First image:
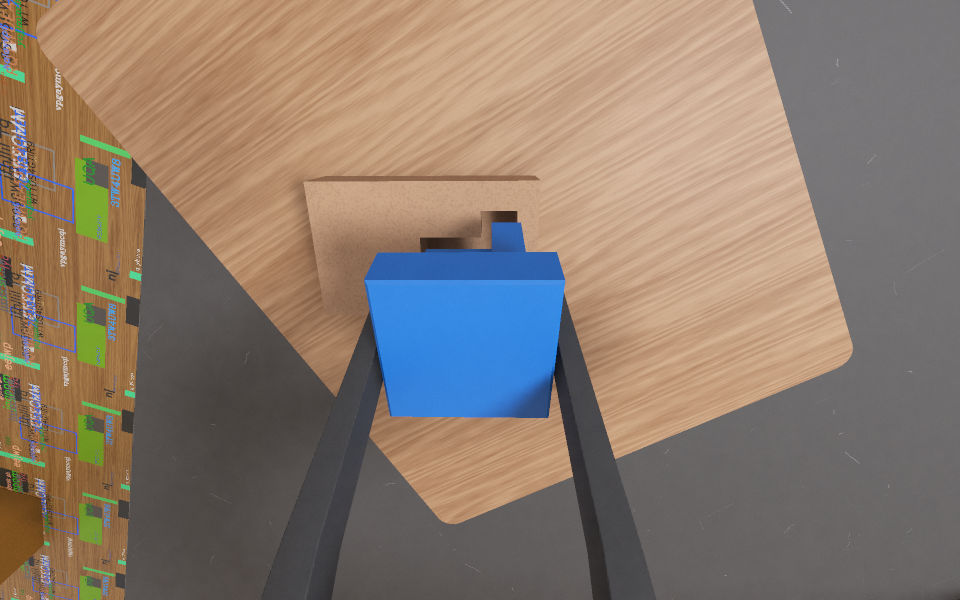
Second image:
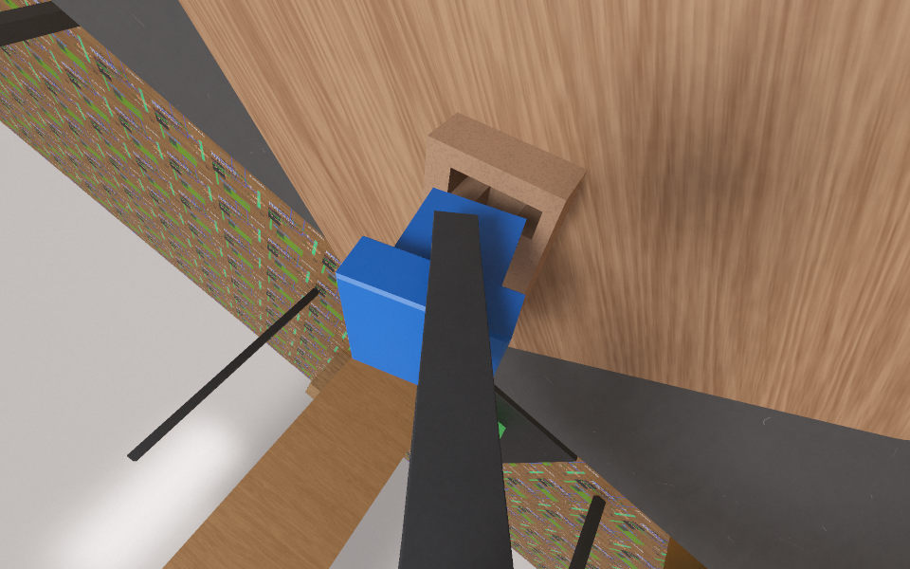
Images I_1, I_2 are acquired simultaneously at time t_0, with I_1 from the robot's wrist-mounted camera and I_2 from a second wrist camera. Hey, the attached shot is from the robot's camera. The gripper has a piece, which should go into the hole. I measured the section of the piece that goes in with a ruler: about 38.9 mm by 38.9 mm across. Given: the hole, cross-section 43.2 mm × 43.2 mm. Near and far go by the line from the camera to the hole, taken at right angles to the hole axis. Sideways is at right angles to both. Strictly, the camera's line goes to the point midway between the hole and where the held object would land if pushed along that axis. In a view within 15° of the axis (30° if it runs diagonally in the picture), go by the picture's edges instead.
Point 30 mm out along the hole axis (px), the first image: [464, 280]
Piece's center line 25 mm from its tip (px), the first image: [470, 297]
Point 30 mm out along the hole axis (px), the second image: [450, 267]
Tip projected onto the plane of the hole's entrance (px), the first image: [474, 257]
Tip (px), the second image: [471, 237]
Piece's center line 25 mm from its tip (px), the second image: [451, 279]

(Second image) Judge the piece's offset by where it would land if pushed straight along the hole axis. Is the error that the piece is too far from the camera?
No

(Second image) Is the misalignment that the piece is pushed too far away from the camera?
No
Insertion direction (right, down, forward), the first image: [0.03, -0.38, 0.92]
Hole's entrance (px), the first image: [468, 259]
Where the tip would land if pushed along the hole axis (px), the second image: [485, 221]
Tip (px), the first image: [473, 265]
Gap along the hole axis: 12.3 mm
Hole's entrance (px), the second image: [485, 226]

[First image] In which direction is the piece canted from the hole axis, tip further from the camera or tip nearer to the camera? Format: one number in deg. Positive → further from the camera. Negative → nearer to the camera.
-11

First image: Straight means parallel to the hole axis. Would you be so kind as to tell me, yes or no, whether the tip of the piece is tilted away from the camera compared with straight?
No

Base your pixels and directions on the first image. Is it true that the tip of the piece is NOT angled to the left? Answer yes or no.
no

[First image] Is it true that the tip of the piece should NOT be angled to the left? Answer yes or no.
yes
